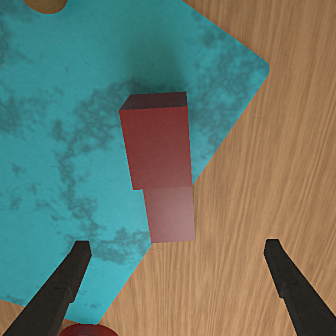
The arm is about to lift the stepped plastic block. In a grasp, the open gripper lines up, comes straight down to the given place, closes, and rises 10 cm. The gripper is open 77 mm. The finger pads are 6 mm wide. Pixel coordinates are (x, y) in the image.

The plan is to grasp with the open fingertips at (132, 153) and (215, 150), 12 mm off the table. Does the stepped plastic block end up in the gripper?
Yes
